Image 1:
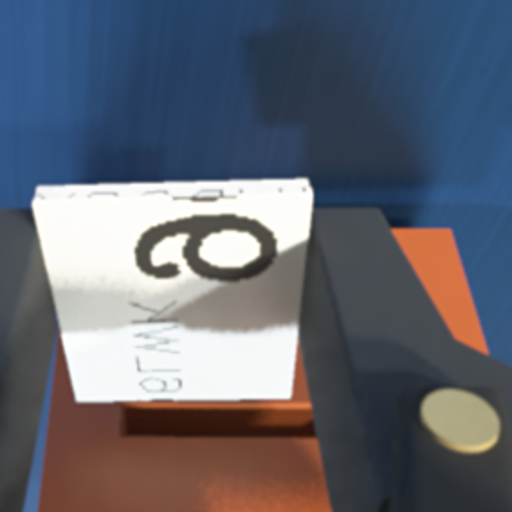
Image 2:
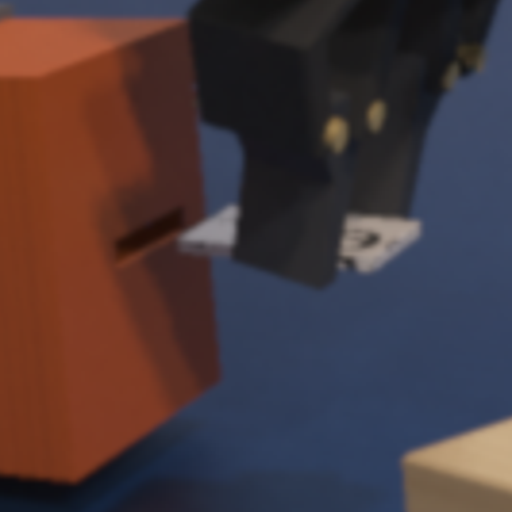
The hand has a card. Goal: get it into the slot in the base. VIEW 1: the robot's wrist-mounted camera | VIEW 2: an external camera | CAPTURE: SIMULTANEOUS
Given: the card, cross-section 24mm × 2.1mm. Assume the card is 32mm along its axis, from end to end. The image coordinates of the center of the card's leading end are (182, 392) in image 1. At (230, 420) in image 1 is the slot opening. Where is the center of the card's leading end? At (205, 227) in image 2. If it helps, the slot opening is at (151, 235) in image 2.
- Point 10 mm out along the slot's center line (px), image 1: (234, 377)
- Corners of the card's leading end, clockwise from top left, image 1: (78, 386), (288, 382), (290, 399), (77, 402)
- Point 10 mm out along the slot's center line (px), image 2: (207, 238)
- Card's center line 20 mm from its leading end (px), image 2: (323, 239)
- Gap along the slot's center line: 7 mm
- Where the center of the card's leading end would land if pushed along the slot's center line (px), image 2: (165, 225)
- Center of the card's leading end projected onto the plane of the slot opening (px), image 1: (182, 422)

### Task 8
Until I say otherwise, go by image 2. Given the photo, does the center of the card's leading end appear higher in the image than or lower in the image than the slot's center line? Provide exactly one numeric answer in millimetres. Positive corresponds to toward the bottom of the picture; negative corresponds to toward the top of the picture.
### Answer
-2

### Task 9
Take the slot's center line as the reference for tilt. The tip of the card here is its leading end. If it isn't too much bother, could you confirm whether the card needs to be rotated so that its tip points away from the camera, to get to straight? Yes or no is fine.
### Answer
Yes

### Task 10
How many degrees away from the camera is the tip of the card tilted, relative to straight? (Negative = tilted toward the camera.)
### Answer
-3°

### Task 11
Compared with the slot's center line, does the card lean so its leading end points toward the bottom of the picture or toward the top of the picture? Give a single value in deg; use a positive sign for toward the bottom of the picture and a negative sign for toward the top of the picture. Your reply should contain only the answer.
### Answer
-2

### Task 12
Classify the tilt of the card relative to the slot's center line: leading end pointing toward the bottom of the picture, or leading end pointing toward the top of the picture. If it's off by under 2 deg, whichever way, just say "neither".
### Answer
Up

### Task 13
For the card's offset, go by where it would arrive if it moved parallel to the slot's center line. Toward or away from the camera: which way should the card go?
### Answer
Toward the camera

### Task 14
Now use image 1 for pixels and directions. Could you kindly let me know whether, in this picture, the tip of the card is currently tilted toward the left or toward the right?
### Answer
The tip is tilted toward the right.

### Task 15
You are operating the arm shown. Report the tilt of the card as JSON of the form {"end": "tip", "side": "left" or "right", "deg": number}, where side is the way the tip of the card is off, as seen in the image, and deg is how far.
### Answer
{"end": "tip", "side": "right", "deg": 2}
